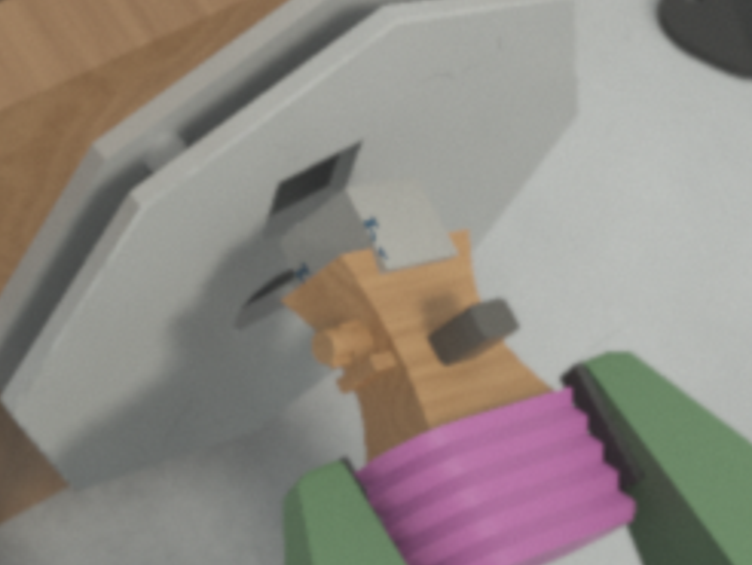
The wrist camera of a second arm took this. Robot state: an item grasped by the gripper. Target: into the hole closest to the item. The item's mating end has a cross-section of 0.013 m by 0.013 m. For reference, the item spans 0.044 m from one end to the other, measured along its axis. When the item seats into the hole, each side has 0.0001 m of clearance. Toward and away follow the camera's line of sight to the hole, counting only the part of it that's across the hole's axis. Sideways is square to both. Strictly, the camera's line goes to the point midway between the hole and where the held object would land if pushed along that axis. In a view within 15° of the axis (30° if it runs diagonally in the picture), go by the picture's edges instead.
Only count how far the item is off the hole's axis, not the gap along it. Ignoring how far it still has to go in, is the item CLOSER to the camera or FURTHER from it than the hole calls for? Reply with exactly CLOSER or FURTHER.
CLOSER
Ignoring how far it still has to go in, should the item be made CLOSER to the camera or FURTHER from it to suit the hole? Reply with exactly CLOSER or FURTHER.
FURTHER
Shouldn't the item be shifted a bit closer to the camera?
No
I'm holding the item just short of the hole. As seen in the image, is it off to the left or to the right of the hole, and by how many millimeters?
To the right, 2.2 mm
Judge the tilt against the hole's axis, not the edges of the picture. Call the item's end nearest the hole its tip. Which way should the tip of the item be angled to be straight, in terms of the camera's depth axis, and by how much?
Away from the camera, 7°
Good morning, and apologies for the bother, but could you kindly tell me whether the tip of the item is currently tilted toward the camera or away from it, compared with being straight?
Toward
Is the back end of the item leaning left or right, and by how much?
Left, 13°
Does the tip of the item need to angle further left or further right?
Further left
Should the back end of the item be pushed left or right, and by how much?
Right, 13°
